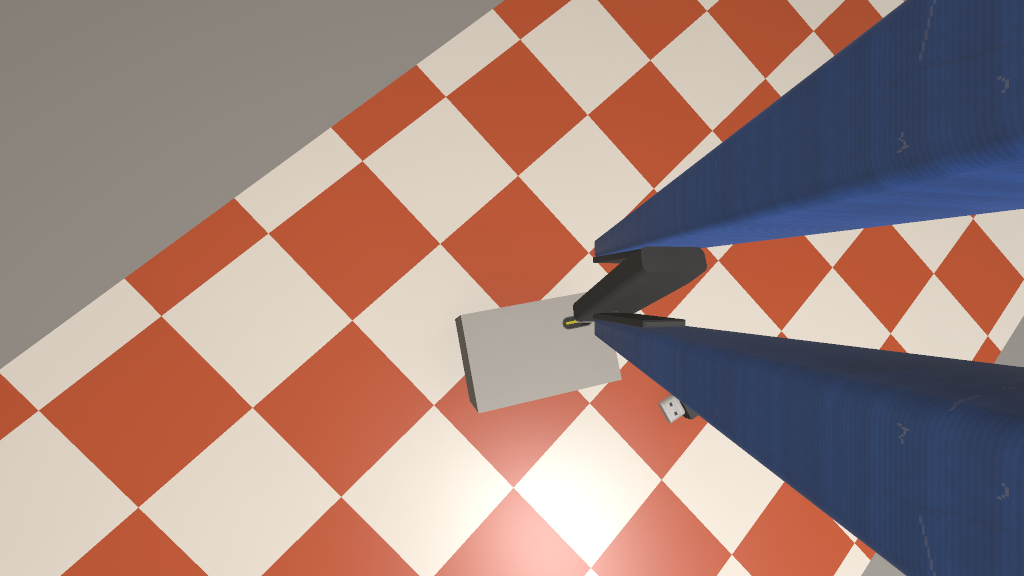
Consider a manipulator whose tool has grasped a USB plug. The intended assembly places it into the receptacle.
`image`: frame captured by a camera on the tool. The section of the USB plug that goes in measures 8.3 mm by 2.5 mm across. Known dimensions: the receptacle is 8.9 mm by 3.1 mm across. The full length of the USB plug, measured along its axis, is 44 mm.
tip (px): [588, 318]
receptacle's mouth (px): [577, 321]
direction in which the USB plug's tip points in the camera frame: [-0.17, 0.30, 0.94]
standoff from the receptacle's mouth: 10.3 mm
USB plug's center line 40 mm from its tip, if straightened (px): [671, 307]

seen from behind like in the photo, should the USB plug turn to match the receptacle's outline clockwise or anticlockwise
anticlockwise

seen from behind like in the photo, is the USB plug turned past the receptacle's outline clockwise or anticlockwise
clockwise

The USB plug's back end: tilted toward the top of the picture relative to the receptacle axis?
yes
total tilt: 11°
